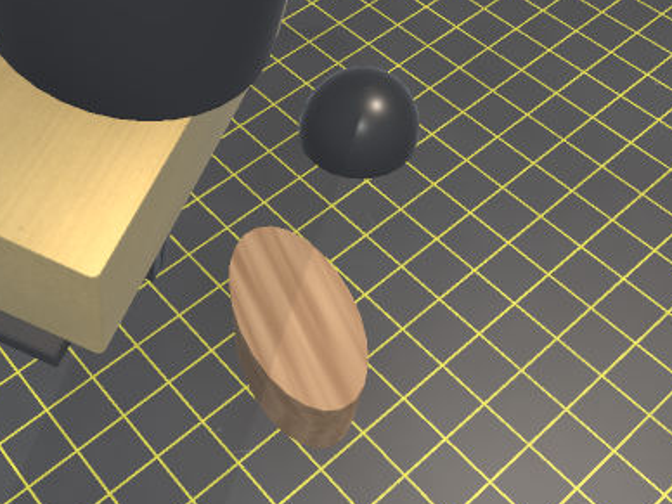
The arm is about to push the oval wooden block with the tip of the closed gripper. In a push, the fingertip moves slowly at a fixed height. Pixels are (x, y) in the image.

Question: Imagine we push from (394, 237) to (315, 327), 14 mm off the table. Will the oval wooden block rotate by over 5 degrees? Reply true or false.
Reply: false
